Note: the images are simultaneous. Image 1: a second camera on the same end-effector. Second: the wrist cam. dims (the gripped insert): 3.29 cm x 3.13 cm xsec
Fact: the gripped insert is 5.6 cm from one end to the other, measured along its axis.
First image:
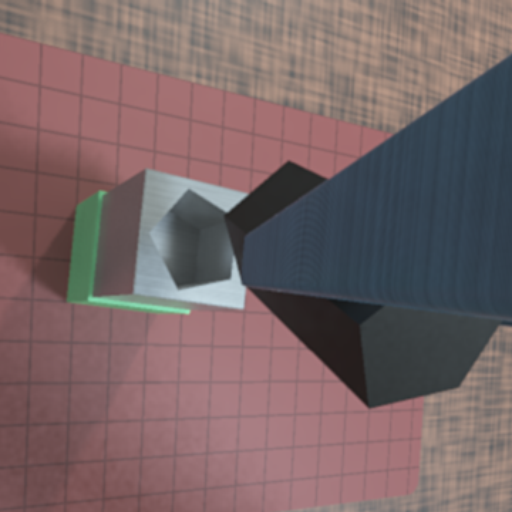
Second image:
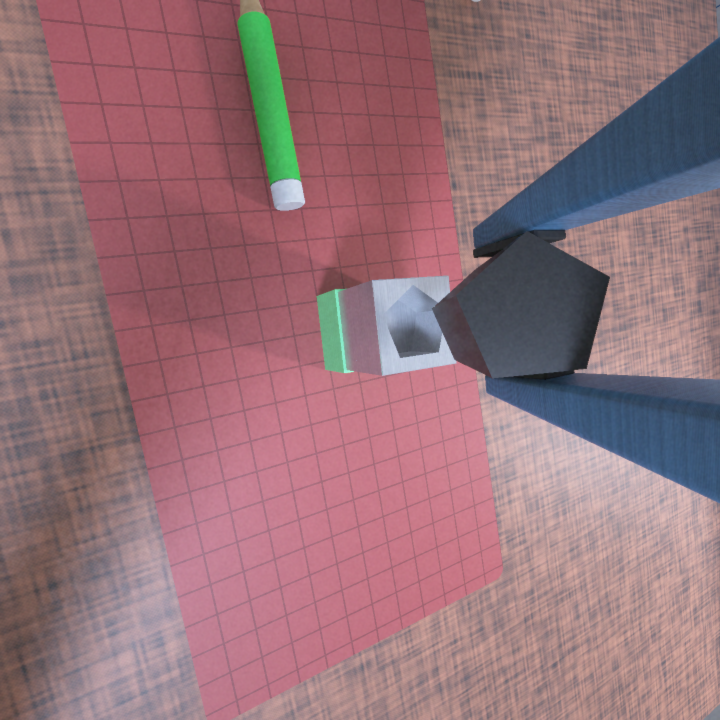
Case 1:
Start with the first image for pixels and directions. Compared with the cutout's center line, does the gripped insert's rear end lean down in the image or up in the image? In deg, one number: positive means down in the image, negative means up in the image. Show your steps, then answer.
Tip at [280, 228]
50 mm back along its center line: [411, 320]
If it were straight, that would be at [459, 187]
The difference has a component of 119.8 px down in the image
At about 5.54 px/mm, that's 119.8 / 5.54 = 21.6 mm
Its rear end leans asin(21.6 / 50) = 26° that way, so its tip points up in the image
Answer: +26

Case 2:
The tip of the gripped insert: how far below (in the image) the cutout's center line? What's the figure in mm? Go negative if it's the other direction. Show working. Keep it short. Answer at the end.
Tip at [280, 228], cutout at [197, 242]
Gap along the axis ≈ 45.1 mm
Pushed straight in, it lands at [197, 247]
Its miss has a component of 4.5 px down in the image
Scale that way ≈ 3.0 px/mm
Offset = 4.5 / 3.0 = 1.5 mm
Answer: +1.5

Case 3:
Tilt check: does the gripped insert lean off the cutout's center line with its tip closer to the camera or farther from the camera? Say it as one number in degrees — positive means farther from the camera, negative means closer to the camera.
+12

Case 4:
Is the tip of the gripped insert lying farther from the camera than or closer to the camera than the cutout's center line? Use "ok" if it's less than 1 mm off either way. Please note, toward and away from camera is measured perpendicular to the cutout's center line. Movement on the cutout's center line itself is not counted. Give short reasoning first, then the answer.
The first image: tip at [280, 228], cutout at [197, 242]
The second image: tip at [479, 318], cutout at [416, 323]
Let g be the gap along the axis, d the offset away from the first image's camera, and s the offset downward in the first image
s ≈ 1.5 mm
In the first image it looks 21.7 mm out along the axis: 0.49 g + 0.87 d - 0.01 s = 21.7
In the second image it looks 0.0 mm across the axis (down is positive): 0.93 d + 0.38 s = 0.0
Solving: g = 45.4 mm, d = -0.6 mm
Answer: ok

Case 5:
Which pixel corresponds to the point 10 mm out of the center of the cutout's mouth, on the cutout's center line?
[212, 238]

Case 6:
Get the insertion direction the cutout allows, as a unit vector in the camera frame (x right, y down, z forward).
[-0.41, -0.05, 0.91]

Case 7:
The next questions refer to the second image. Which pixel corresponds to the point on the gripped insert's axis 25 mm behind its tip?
[497, 315]

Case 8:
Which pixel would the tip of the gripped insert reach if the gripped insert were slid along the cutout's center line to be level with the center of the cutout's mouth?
[413, 324]
